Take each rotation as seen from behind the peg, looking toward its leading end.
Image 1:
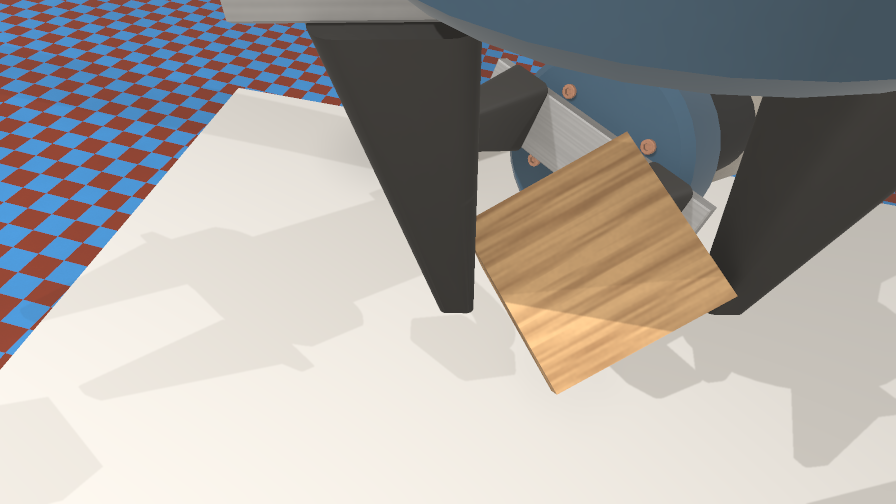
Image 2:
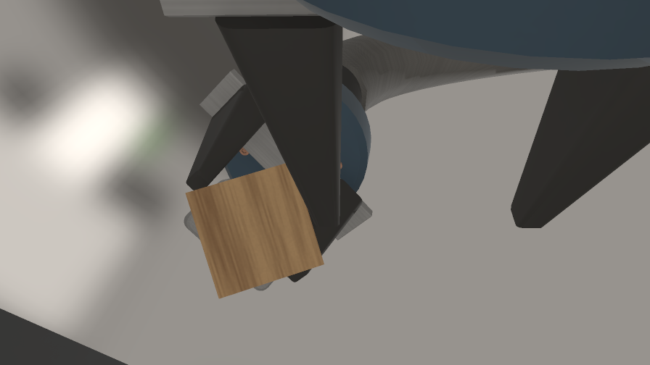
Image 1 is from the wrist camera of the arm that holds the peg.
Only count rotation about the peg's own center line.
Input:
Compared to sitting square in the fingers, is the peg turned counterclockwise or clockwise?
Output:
Counterclockwise
